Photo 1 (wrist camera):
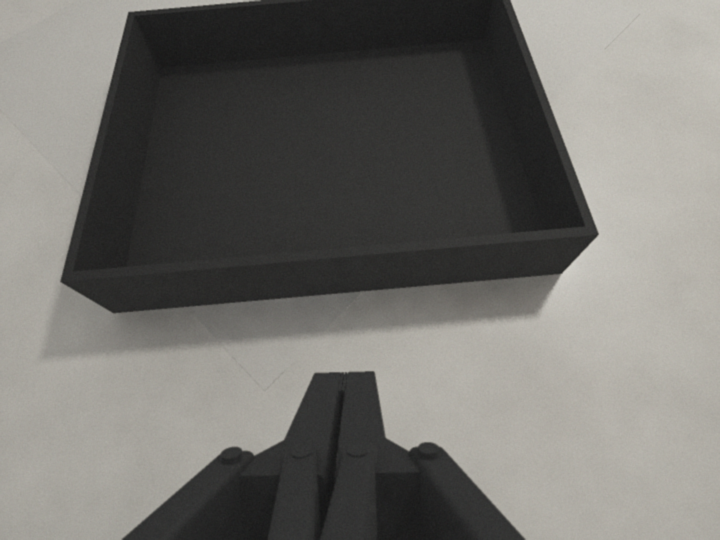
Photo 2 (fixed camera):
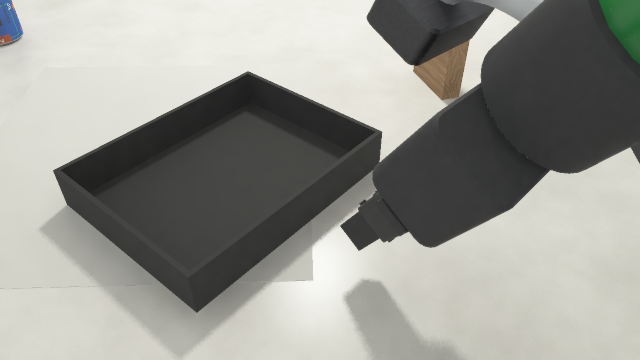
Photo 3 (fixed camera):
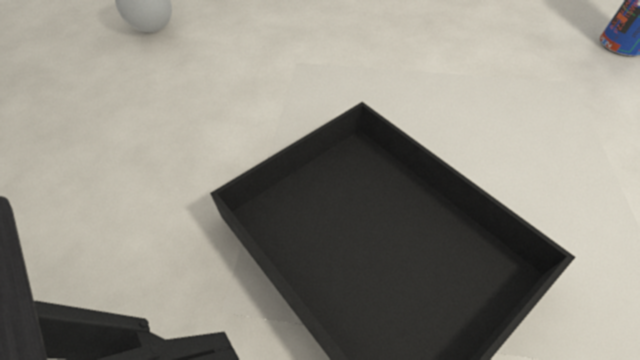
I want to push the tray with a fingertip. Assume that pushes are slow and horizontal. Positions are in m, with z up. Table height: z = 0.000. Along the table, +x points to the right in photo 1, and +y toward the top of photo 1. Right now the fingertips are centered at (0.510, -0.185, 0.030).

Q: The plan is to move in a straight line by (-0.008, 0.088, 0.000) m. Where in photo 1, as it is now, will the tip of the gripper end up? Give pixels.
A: (331, 190)

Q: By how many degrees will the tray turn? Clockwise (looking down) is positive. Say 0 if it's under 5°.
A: 0

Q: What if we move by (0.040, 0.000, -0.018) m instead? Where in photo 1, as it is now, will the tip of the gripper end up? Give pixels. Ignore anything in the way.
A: (454, 408)

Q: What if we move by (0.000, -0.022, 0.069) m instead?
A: (316, 480)

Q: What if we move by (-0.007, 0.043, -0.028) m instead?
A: (335, 311)
